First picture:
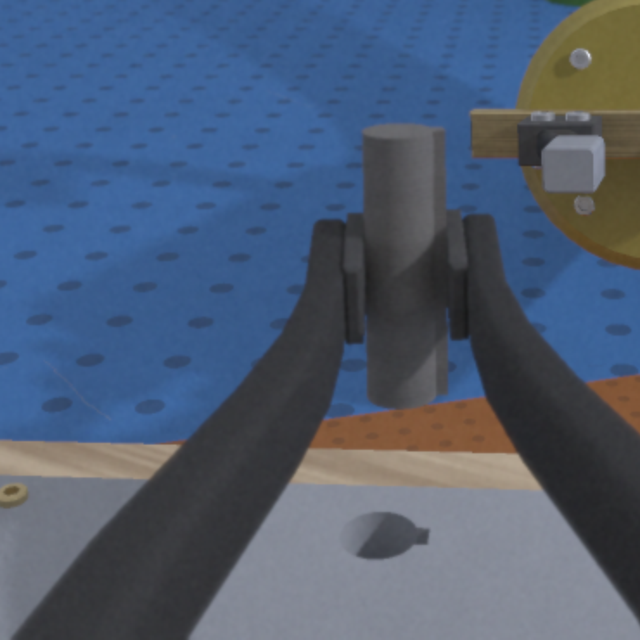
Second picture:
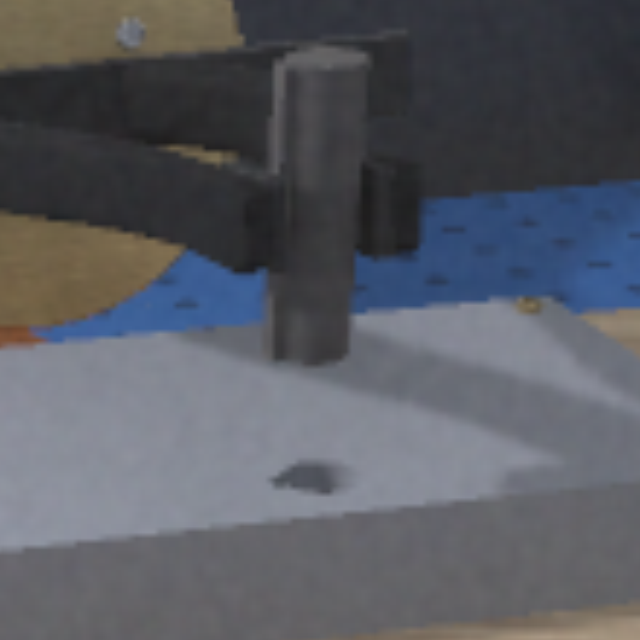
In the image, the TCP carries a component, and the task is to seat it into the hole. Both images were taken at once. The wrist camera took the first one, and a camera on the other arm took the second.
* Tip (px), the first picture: (401, 394)
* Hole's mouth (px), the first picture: (378, 535)
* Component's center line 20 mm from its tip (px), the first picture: (399, 237)
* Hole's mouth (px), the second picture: (322, 476)
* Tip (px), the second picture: (310, 350)
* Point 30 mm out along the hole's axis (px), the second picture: (330, 233)
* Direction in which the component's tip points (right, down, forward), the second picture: [0.04, 0.87, 0.49]
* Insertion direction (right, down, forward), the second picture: [0.05, 0.91, 0.42]
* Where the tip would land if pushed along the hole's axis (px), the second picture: (307, 489)
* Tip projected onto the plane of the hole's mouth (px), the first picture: (404, 520)
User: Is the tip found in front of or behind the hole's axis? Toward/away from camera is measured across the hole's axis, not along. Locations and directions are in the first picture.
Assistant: Behind
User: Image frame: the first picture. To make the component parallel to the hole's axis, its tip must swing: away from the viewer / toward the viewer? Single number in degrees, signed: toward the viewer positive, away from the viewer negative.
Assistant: -5
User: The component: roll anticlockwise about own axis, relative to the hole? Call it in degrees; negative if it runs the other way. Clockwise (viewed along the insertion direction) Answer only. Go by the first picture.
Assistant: 13
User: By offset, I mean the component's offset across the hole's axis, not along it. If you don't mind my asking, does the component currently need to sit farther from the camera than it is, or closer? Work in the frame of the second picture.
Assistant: farther
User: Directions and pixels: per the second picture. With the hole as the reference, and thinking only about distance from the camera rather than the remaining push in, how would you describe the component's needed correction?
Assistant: Further from the camera
